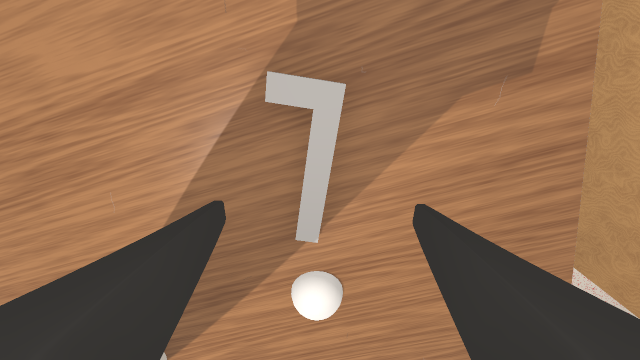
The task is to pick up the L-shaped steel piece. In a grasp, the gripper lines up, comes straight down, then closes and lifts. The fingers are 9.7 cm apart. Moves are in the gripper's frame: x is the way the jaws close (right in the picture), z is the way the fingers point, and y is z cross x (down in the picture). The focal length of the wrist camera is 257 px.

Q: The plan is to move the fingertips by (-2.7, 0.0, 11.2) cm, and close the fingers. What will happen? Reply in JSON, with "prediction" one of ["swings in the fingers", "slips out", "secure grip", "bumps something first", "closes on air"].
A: {"prediction": "secure grip"}

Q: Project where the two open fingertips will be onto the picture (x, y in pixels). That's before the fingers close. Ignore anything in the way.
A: (238, 149) and (344, 151)

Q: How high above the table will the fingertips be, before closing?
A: 0.3 cm

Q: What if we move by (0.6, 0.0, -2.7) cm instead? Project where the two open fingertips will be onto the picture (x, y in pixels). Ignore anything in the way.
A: (217, 243) and (451, 247)

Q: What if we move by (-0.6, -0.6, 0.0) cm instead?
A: (210, 199) and (403, 203)
